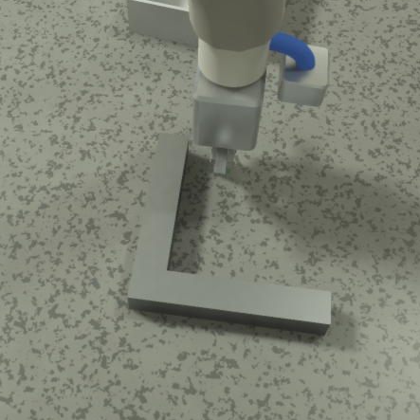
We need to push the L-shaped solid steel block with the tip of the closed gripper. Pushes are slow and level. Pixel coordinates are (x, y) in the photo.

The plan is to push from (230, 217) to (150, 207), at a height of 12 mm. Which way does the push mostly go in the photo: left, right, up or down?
left

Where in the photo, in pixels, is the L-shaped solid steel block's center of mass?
(196, 254)

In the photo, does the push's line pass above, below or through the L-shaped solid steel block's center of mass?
Above it

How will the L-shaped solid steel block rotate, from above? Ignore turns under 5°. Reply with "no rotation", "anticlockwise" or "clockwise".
anticlockwise
